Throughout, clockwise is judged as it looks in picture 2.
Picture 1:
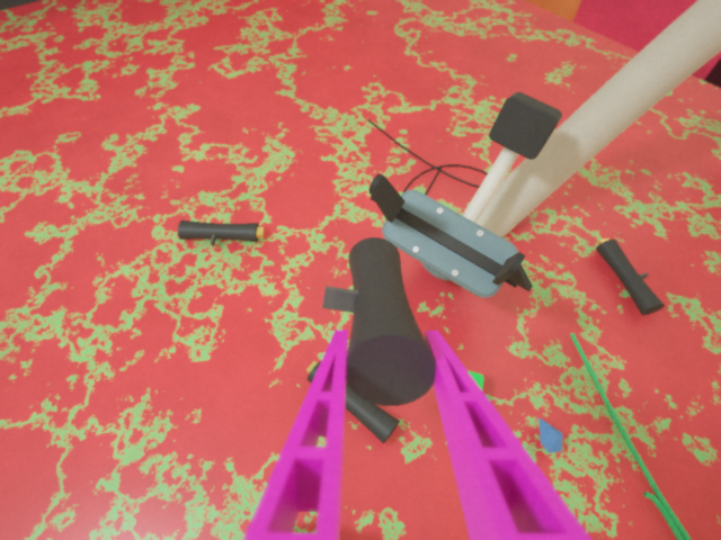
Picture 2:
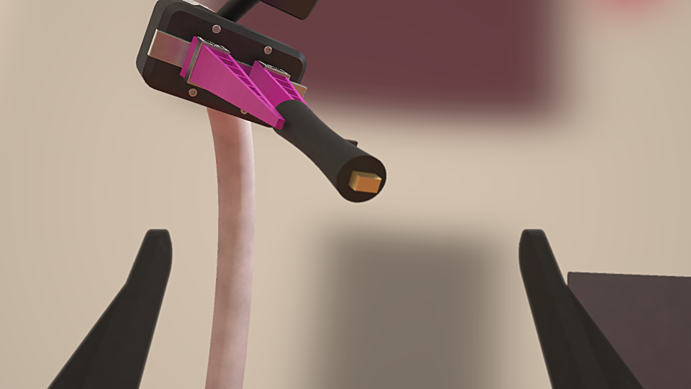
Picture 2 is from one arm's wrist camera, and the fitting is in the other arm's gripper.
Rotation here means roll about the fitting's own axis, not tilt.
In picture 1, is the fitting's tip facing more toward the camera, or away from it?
Away
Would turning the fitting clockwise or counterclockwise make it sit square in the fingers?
Clockwise
